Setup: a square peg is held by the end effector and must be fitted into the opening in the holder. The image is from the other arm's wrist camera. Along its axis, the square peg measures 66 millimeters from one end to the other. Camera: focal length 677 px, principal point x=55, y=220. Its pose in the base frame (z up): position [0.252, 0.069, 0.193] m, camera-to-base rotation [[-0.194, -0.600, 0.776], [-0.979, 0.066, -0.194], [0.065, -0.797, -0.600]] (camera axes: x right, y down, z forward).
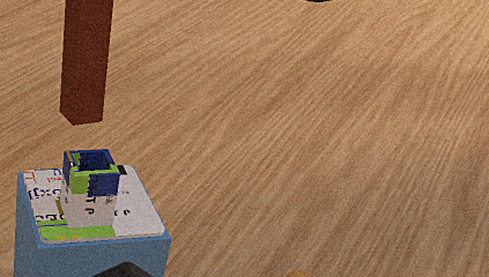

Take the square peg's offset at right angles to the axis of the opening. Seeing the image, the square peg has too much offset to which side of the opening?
The left
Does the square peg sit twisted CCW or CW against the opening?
It sits twisted 11° CCW.
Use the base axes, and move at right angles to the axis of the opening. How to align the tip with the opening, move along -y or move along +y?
-y
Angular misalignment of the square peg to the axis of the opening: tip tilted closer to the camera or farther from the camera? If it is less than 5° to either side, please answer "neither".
neither
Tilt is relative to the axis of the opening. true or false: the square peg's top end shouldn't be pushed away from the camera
true
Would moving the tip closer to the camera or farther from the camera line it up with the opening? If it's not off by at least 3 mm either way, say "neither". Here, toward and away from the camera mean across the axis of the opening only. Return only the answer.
Closer
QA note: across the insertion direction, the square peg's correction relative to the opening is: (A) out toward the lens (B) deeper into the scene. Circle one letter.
A
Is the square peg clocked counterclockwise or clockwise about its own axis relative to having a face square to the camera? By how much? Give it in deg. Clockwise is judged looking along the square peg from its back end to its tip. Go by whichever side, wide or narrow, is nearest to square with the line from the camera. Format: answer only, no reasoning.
Counterclockwise, 26°
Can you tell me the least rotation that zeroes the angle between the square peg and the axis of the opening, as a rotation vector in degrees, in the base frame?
[1, -3, 0]
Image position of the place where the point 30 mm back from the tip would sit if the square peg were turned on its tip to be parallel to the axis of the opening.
x=89, y=28
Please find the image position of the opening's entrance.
x=91, y=161
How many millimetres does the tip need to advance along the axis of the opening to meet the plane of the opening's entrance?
12.0 mm
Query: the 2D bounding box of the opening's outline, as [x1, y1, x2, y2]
[71, 151, 112, 171]
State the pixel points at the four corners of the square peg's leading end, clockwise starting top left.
x=61, y=113, x=87, y=109, x=100, y=121, x=73, y=125
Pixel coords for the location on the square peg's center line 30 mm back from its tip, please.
x=87, y=26
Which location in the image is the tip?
x=80, y=117
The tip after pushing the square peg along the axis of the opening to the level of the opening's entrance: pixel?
x=77, y=149
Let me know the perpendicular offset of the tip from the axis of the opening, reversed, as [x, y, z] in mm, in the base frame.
[-8.0, -3.0, 0.0]
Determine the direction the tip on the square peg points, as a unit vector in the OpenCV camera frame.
[-0.05, 0.83, 0.56]
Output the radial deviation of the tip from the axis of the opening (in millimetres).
8.5 mm
